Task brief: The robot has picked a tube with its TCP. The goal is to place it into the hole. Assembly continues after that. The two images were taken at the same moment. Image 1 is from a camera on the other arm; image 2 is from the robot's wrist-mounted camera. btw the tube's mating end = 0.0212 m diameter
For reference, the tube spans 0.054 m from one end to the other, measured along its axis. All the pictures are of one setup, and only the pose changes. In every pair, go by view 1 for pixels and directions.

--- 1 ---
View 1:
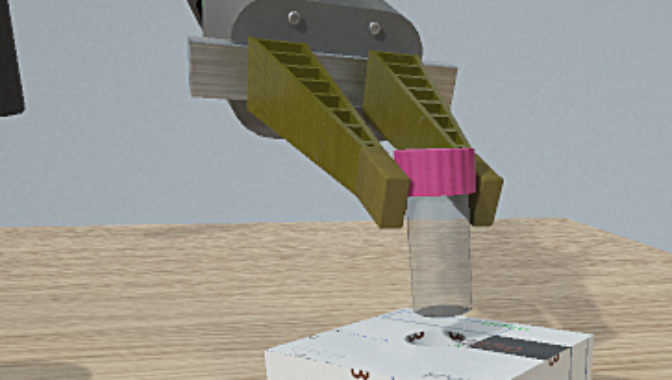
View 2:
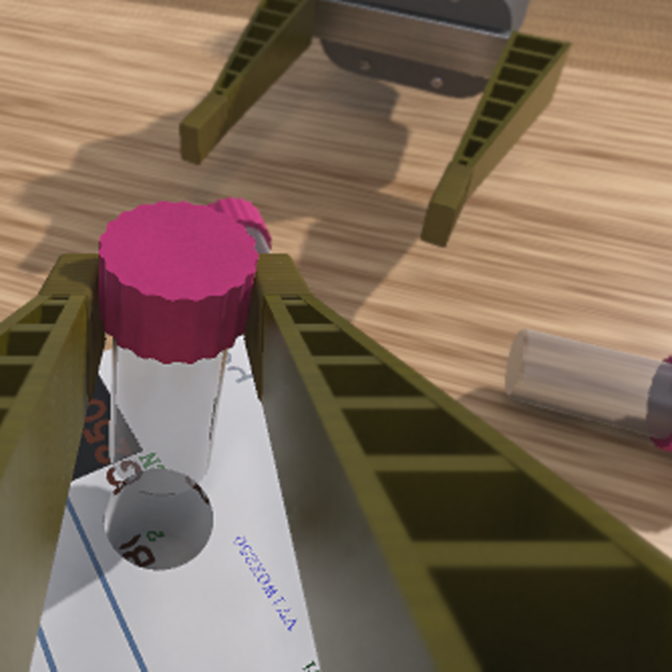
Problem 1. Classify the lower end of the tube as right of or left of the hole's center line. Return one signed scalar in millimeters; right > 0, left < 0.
3
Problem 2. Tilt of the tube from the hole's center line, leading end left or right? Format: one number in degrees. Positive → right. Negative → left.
2
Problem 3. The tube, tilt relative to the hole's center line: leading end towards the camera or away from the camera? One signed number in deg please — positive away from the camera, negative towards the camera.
1
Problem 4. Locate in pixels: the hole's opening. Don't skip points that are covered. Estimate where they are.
(435, 338)

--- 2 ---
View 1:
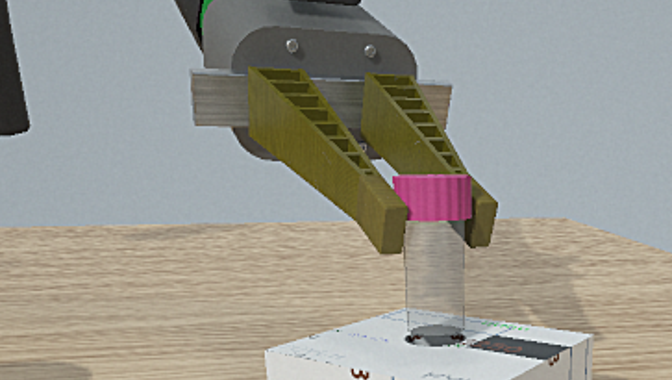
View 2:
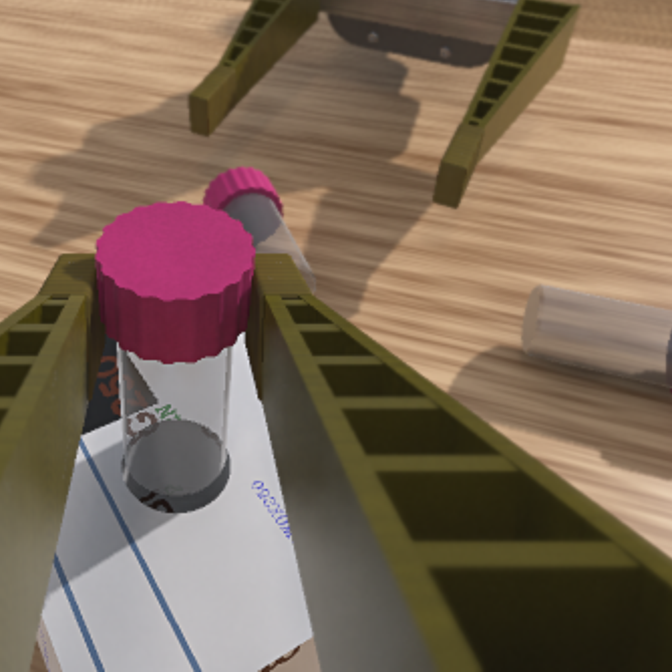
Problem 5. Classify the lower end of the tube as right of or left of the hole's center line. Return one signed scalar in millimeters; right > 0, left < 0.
0
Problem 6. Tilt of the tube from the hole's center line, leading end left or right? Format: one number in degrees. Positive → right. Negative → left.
0
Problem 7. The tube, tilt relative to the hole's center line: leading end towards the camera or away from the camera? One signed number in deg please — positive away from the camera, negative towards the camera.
0
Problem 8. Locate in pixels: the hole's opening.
(435, 338)

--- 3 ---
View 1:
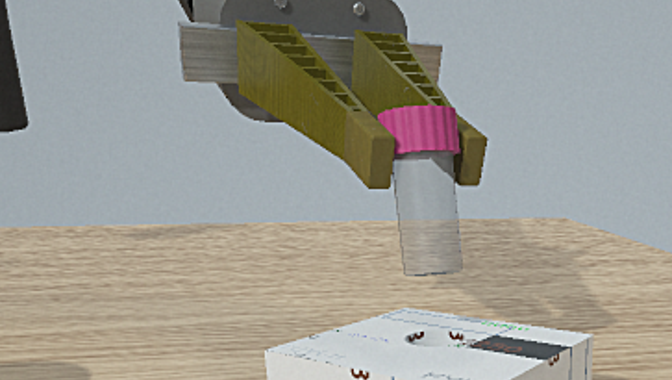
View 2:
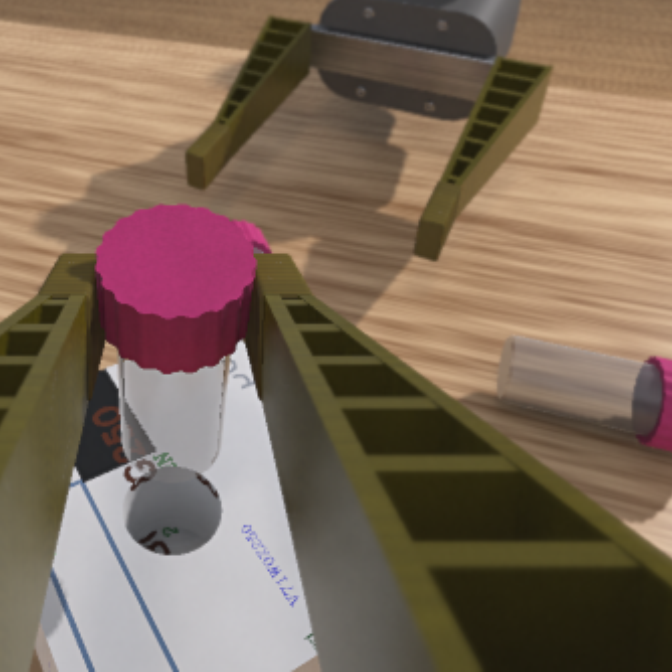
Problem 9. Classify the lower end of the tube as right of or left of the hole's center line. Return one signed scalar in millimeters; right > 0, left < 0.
0
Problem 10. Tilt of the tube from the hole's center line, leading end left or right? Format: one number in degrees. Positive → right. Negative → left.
4
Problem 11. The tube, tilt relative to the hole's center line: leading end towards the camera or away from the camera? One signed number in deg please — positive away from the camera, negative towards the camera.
-7
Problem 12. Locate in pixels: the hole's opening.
(435, 338)

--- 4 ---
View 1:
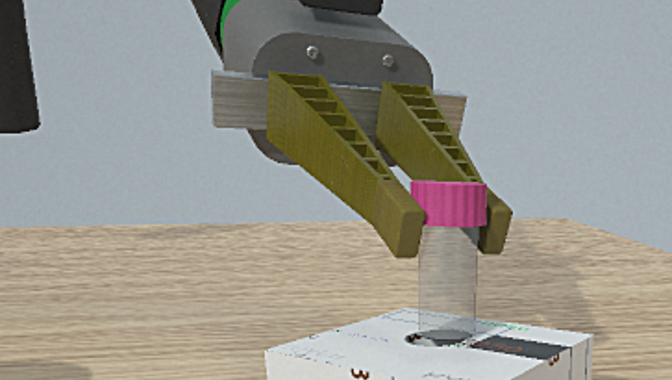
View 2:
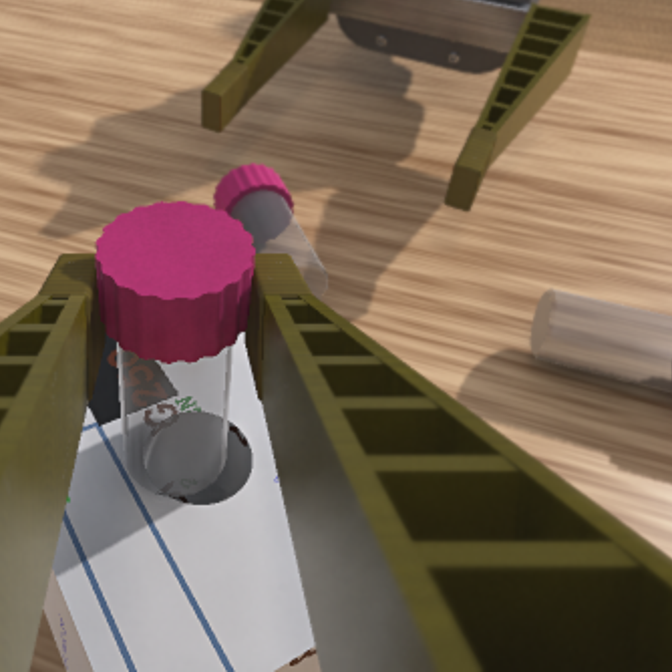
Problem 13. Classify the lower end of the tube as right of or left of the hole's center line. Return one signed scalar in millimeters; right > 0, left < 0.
4
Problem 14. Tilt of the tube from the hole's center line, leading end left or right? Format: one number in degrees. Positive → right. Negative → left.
-2
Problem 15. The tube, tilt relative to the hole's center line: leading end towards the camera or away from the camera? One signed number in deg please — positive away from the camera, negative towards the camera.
-1
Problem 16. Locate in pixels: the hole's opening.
(435, 338)

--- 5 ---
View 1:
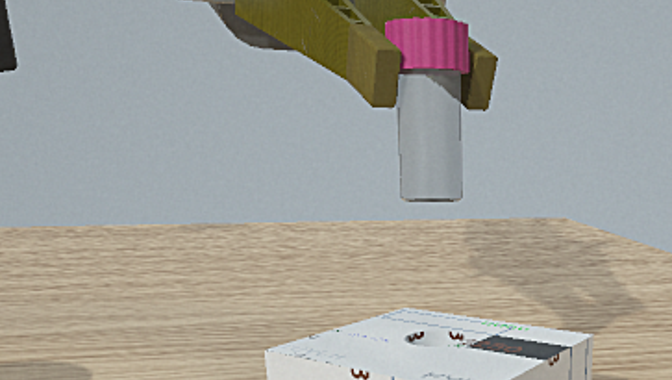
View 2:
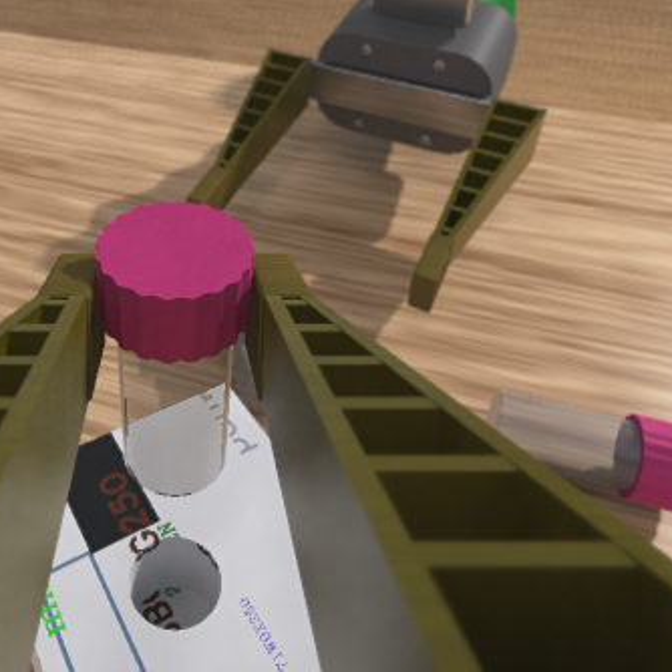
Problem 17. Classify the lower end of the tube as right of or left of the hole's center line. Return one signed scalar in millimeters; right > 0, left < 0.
0
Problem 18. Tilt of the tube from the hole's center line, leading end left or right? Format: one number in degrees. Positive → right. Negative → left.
0
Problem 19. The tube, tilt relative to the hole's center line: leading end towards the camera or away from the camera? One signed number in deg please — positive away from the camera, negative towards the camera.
0
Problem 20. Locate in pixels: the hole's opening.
(435, 338)

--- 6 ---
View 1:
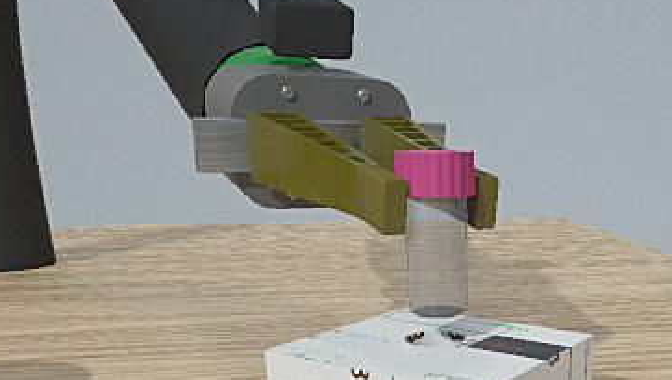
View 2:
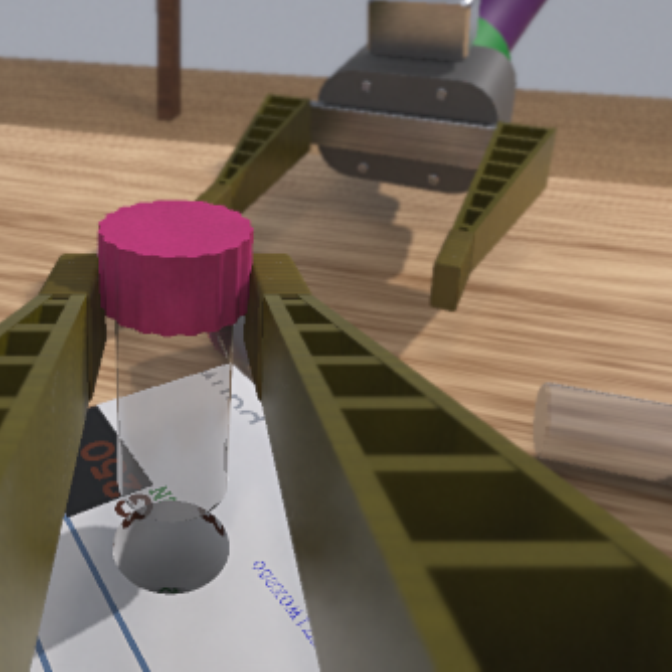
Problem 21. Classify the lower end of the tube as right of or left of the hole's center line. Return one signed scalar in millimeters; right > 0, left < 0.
1
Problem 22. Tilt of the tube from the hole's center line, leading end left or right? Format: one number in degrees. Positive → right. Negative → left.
0
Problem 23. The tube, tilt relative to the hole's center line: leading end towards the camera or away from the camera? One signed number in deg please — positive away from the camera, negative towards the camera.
1
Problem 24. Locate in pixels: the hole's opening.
(435, 338)
